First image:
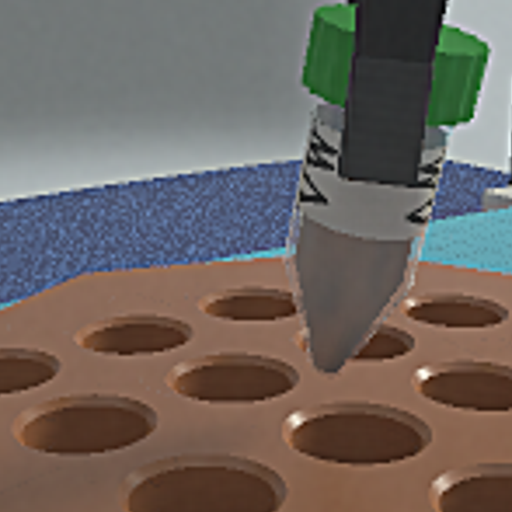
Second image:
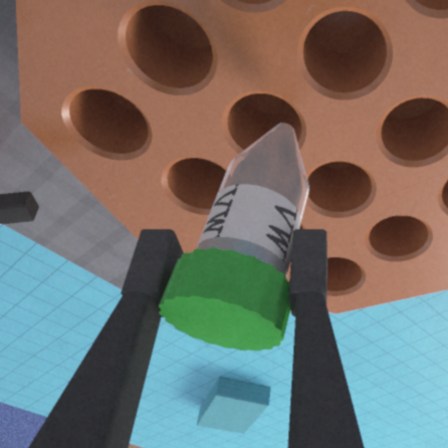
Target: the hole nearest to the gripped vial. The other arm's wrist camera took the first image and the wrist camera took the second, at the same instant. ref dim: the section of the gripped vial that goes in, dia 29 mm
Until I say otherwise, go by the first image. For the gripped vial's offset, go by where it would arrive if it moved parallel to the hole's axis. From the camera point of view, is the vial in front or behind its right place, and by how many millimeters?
Behind, 9.6 mm

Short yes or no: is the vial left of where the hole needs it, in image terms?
Yes

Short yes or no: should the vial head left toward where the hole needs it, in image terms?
No

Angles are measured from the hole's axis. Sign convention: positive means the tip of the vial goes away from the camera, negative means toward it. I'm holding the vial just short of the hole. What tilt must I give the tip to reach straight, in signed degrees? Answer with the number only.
-9

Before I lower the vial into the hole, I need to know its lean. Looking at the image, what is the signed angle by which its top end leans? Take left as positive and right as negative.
-10°
